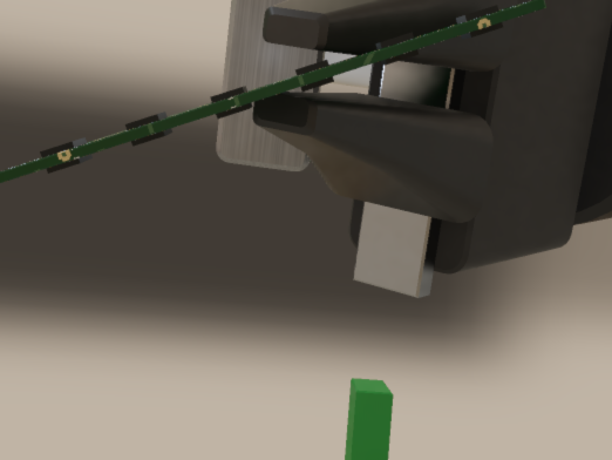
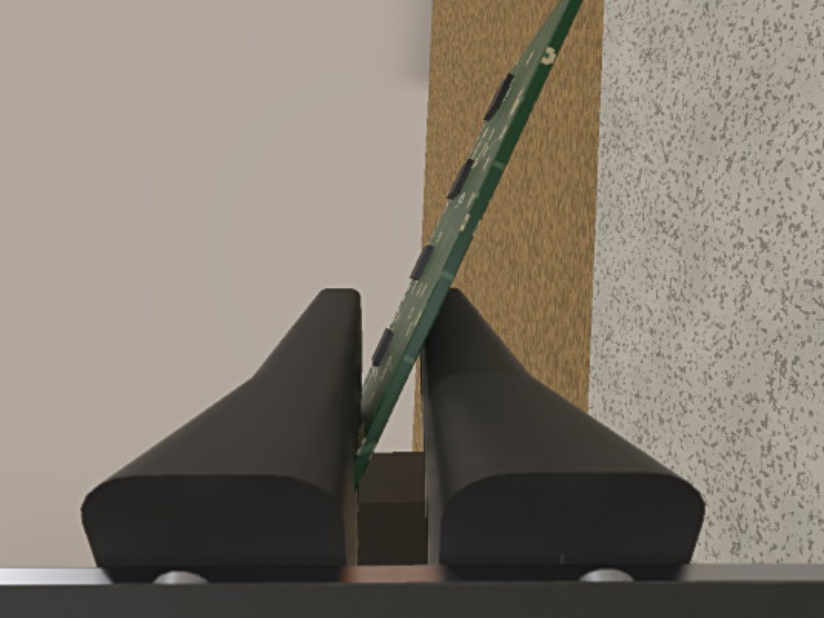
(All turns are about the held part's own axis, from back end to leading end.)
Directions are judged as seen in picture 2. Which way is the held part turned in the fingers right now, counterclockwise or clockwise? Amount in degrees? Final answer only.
Clockwise, 26°
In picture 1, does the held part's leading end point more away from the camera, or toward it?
Toward
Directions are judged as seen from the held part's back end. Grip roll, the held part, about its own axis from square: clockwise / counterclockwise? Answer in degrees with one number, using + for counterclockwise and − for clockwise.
-26
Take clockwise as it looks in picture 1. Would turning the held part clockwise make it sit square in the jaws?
Yes
